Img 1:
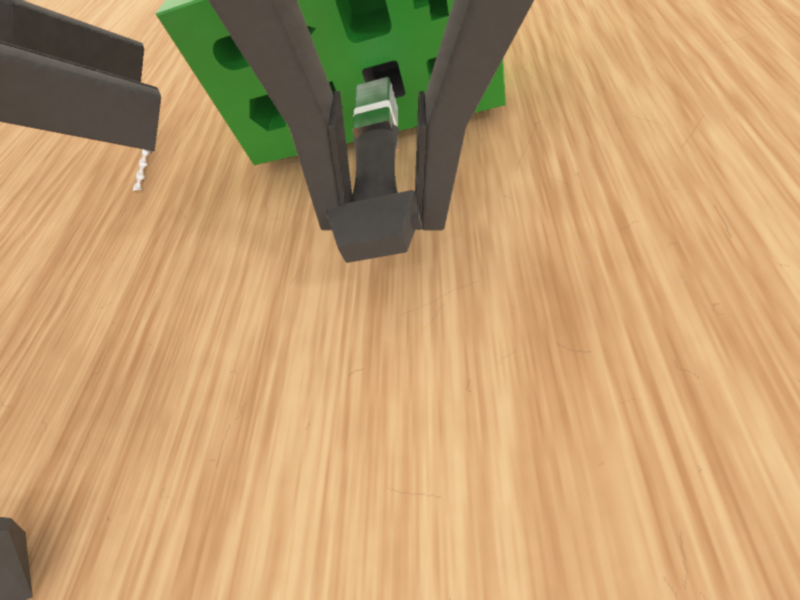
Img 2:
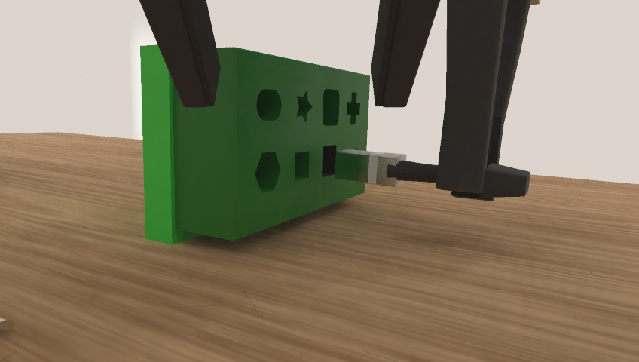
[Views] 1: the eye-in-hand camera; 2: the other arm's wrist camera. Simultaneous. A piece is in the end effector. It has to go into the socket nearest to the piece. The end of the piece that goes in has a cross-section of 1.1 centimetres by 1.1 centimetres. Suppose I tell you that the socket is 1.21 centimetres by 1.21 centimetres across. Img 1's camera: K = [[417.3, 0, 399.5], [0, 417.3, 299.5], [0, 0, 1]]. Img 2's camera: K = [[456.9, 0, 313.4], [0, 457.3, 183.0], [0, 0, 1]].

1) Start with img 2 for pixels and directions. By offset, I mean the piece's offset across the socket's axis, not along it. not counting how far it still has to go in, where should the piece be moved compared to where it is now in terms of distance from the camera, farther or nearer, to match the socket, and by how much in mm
farther, 2.3 mm
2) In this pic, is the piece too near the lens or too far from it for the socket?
Too near
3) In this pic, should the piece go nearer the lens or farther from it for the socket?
Farther
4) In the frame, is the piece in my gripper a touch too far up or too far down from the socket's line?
down
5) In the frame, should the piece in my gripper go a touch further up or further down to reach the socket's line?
up
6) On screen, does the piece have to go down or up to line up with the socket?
Up
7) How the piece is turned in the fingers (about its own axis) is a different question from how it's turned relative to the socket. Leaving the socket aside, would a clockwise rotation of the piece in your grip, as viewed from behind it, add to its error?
No
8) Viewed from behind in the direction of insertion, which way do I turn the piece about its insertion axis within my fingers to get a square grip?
Clockwise
